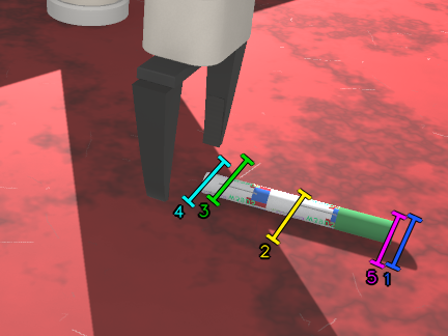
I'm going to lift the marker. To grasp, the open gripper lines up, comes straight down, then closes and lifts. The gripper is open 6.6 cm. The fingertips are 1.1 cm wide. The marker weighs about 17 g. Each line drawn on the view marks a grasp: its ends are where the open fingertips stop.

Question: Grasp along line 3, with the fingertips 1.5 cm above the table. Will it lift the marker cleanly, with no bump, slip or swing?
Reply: No.
